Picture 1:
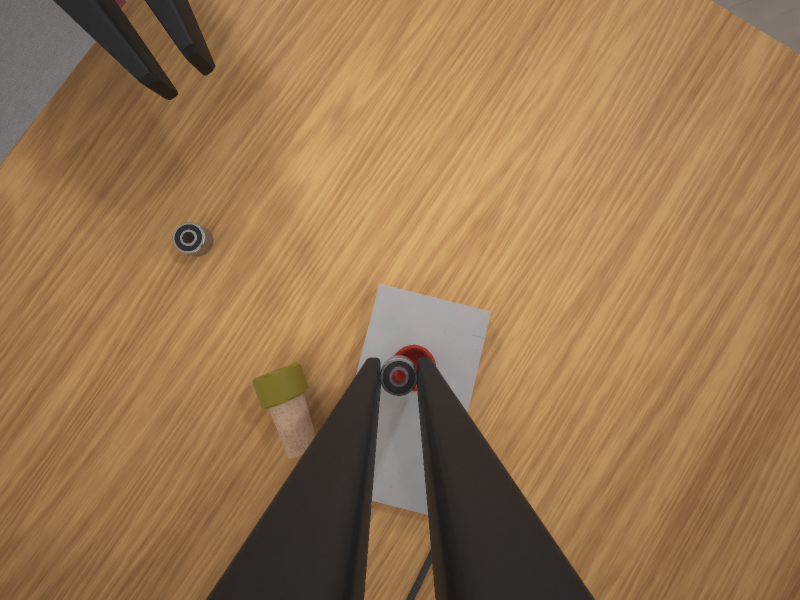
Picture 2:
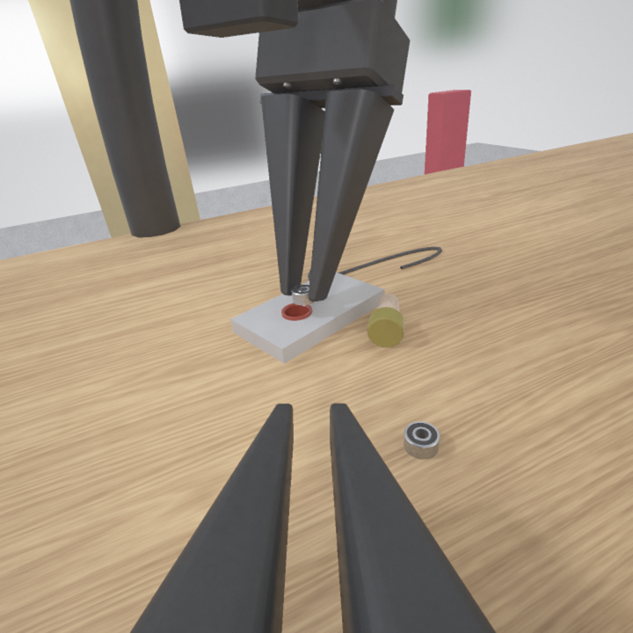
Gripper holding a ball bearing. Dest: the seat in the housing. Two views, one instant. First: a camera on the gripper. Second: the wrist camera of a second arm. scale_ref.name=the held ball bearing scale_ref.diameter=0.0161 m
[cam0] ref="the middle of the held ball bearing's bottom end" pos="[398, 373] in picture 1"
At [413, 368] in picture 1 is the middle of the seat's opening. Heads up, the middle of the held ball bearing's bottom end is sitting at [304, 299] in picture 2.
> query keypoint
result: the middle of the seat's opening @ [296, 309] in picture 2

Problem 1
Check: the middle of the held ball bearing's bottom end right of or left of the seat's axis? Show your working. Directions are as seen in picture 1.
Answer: Leading end at [398, 373], seat at [413, 368]
Gap along the axis ≈ 9.2 mm
Pushed straight in, it lands at [398, 369]
Its miss has a component of 15.0 px left
Scale that way ≈ 2.1 px/mm
Offset = 15.0 / 2.1 = 7.1 mm
Final answer: left
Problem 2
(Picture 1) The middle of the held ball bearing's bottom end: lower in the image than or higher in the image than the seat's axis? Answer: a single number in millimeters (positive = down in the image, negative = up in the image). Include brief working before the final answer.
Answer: Leading end at [398, 373], seat at [413, 368]
Gap along the axis ≈ 9.2 mm
Pushed straight in, it lands at [398, 369]
Its miss has a component of 1.8 px down in the image
Scale that way ≈ 2.13 px/mm
Offset = 1.8 / 2.13 = 0.8 mm
Final answer: 0.8
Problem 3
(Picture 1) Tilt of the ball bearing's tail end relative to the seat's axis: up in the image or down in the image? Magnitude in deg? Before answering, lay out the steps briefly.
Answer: Leading end at [398, 373]
10 mm back along its center line: [399, 378]
If it were straight, that would be at [398, 377]
The difference has a component of 0.6 px down in the image
At about 2.44 px/mm, that's 0.6 / 2.44 = 0.2 mm
Its tail end leans asin(0.2 / 10) = 1° that way, so its leading end points up in the image
Final answer: down, 1°
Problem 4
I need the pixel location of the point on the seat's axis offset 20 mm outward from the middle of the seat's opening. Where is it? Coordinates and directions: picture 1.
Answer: [416, 376]
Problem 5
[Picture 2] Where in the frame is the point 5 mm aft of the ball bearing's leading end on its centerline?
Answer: [303, 293]
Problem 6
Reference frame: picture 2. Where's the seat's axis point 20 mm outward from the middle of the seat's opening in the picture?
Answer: [293, 284]
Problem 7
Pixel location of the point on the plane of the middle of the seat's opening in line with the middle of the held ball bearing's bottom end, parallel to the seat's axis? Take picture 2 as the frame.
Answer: [305, 311]
